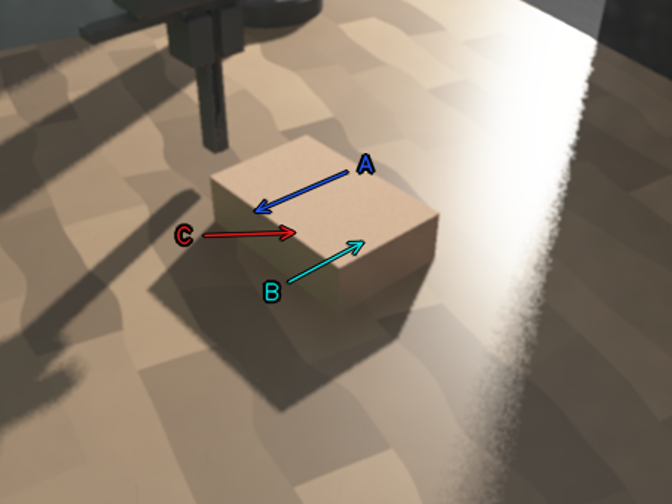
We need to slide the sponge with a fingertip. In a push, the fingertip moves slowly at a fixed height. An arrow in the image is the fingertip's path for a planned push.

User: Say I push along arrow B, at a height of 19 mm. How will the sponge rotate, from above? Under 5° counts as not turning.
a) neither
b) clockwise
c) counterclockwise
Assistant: c
